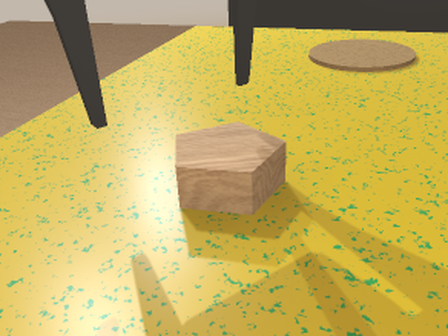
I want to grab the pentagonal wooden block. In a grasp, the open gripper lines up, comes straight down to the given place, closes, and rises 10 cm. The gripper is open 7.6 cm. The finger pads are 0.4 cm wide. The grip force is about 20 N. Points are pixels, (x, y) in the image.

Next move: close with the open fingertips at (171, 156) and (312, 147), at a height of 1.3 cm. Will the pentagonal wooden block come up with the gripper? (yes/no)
yes
